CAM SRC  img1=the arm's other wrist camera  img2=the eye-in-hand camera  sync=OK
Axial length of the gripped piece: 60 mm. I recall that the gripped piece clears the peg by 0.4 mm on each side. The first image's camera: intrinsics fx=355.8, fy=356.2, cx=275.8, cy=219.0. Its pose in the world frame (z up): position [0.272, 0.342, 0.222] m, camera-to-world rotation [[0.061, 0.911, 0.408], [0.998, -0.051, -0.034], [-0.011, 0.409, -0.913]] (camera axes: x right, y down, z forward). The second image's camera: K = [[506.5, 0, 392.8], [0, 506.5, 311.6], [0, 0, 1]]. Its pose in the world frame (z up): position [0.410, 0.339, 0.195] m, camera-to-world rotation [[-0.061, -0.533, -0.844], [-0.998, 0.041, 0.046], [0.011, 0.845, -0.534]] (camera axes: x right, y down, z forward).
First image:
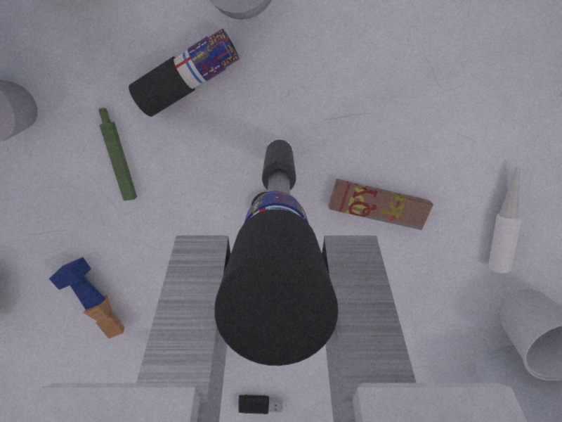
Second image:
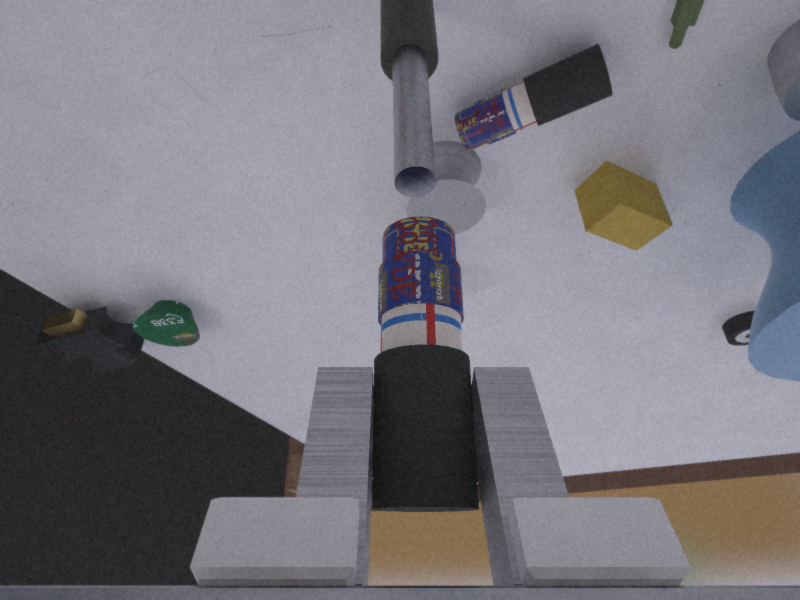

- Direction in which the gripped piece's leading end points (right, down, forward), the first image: [0.00, -0.27, 0.96]
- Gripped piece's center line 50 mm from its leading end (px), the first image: x=276, y=285
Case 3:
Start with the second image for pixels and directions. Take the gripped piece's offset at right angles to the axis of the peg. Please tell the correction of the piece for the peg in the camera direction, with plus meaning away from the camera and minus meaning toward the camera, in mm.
-7 mm
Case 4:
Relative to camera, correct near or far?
Near
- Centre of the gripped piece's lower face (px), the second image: x=418, y=236
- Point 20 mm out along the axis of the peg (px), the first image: x=278, y=247
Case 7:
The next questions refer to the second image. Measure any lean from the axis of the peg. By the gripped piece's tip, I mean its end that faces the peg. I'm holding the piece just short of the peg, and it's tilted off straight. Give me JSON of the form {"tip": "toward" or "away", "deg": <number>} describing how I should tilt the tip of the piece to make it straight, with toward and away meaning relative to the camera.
{"tip": "away", "deg": 8.4}
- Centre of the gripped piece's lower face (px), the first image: x=276, y=216
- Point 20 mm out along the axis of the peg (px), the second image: x=418, y=248
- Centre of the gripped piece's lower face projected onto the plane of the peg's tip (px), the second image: x=417, y=202
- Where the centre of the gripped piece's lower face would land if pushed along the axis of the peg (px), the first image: x=276, y=203
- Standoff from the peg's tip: 11 mm
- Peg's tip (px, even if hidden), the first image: x=278, y=220
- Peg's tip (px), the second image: x=415, y=182
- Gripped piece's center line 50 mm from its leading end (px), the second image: x=423, y=454
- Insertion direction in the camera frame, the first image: [0.01, -0.41, 0.91]
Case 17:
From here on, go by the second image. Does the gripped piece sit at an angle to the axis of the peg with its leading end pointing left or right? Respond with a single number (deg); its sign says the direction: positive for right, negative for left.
+1.2
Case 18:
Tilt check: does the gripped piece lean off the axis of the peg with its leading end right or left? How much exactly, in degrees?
Right, 1.2 degrees
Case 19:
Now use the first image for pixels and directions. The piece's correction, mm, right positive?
1 mm
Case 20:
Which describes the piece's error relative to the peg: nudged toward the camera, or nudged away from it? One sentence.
It's nudged toward the camera.
